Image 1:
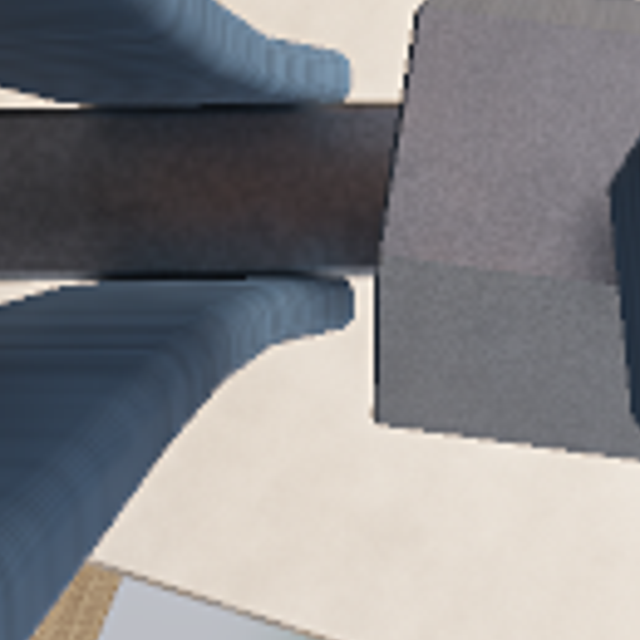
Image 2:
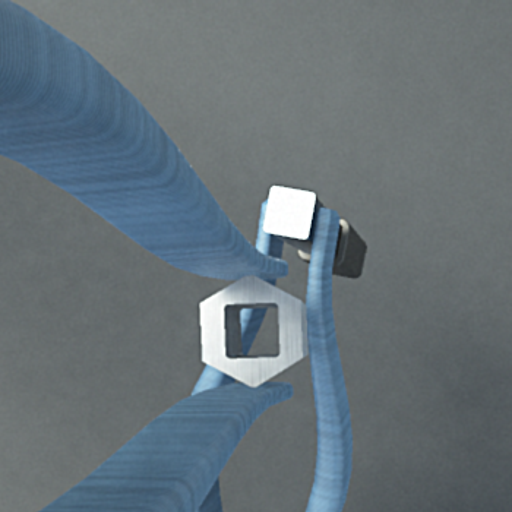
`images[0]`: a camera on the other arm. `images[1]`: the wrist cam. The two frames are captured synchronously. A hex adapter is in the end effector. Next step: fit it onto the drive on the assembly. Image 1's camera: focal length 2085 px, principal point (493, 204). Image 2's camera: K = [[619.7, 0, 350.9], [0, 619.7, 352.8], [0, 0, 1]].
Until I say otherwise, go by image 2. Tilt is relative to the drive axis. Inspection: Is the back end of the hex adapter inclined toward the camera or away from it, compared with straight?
The back end is inclined 8° toward the camera.
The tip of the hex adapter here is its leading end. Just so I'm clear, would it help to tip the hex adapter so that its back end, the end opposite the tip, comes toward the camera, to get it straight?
No
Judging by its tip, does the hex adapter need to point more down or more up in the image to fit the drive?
up
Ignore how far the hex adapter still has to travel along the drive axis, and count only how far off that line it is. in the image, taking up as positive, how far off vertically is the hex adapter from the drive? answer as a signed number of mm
-34 mm
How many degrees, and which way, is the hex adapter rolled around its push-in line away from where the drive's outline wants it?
13° counterclockwise.
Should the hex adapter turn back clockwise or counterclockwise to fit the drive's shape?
clockwise
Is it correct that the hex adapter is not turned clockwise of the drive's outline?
Yes
